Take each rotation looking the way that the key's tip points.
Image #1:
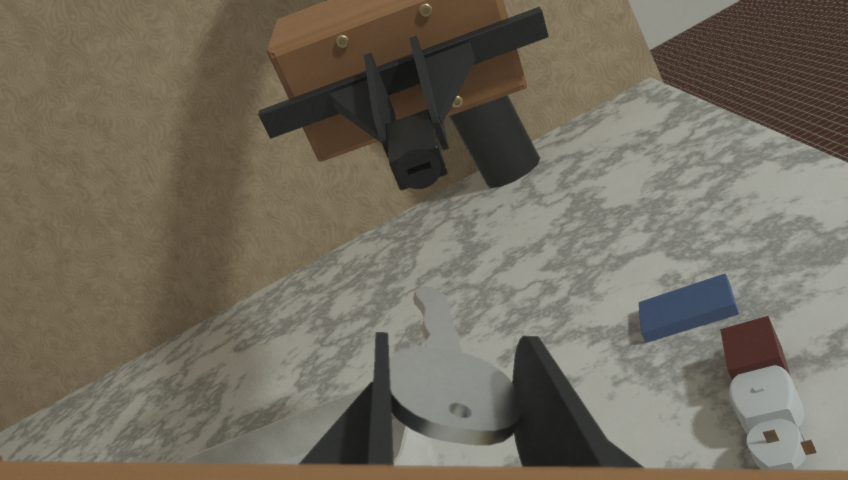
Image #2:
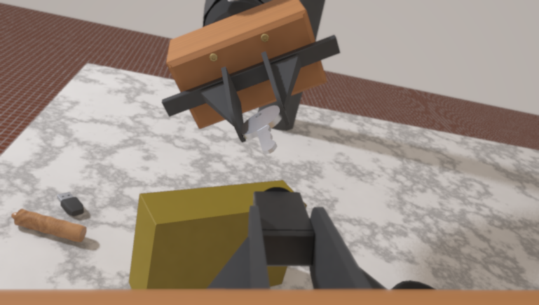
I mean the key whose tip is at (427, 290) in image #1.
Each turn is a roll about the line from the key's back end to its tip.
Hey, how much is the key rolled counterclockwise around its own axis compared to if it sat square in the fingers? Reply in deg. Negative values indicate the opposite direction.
-10

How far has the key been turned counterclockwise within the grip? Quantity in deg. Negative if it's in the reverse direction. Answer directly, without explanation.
-10
